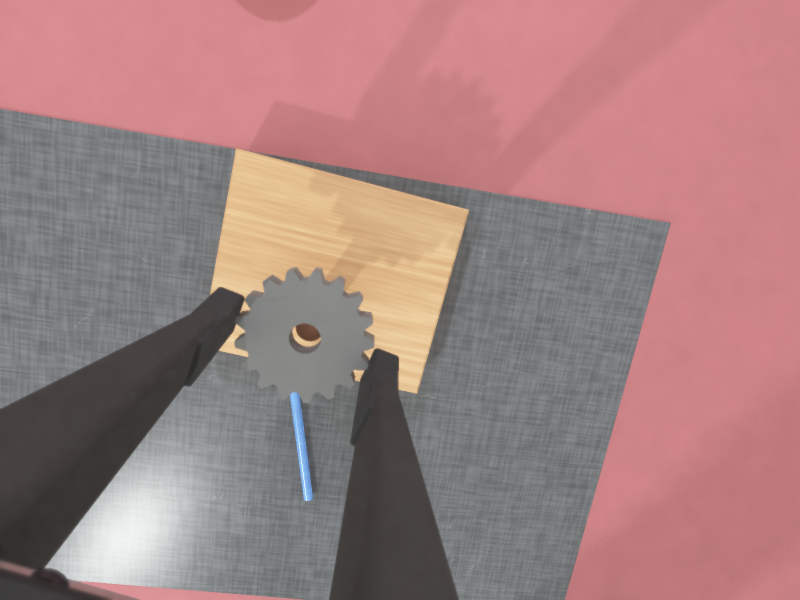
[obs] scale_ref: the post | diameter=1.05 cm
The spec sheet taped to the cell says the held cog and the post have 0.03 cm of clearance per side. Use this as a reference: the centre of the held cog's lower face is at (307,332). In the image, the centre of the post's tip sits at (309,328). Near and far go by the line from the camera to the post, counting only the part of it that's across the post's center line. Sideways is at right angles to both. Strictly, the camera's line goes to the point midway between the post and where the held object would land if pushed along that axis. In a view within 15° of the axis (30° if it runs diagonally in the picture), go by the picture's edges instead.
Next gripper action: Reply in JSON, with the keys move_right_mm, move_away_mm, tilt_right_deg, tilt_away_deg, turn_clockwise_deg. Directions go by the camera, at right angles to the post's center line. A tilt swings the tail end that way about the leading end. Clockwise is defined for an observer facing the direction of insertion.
{"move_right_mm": 0.0, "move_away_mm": 0.0, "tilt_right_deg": 0, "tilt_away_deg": 0, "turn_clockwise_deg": 0}
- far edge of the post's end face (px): (304,340)
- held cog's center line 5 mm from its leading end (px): (305,336)
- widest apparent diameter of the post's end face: 28 px
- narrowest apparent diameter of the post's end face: 26 px
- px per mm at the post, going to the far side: 2.6
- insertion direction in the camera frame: [-0.06, -0.23, 0.97]
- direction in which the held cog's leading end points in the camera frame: [-0.06, -0.23, 0.97]
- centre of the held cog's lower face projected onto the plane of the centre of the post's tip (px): (309,327)
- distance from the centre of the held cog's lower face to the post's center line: 0.0 mm
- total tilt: 0°
